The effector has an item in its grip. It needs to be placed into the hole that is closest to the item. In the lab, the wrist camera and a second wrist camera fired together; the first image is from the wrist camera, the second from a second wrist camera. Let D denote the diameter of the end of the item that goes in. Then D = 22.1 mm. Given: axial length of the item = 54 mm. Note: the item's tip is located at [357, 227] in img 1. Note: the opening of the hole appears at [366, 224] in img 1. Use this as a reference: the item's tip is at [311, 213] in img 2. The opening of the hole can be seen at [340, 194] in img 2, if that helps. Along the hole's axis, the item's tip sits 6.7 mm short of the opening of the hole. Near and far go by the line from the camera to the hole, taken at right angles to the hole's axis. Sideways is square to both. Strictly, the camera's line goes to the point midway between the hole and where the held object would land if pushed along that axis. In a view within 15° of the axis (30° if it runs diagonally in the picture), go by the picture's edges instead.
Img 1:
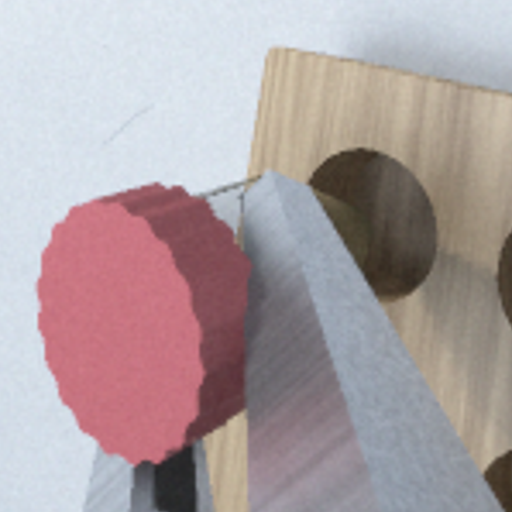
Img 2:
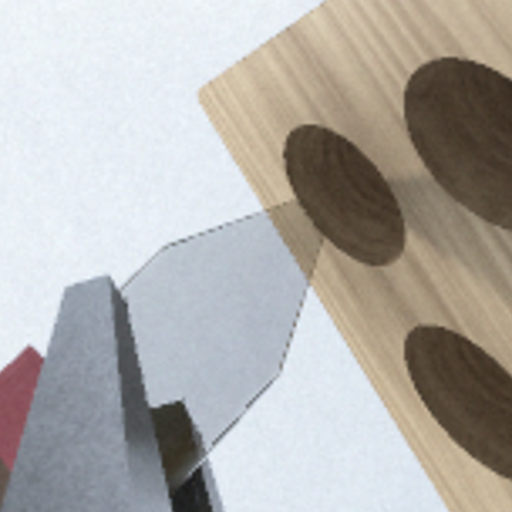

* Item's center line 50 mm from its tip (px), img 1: [133, 318]
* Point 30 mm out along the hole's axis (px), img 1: [287, 240]
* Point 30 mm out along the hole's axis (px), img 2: [189, 302]
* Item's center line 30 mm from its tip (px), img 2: [166, 363]
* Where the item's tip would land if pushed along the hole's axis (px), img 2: [343, 191]
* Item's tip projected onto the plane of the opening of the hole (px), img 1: [373, 223]

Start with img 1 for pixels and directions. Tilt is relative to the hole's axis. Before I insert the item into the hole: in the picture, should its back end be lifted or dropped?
Lifted

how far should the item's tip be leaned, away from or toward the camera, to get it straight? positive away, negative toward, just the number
+13°

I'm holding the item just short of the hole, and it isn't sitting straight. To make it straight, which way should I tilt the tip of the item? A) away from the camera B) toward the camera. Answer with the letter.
A
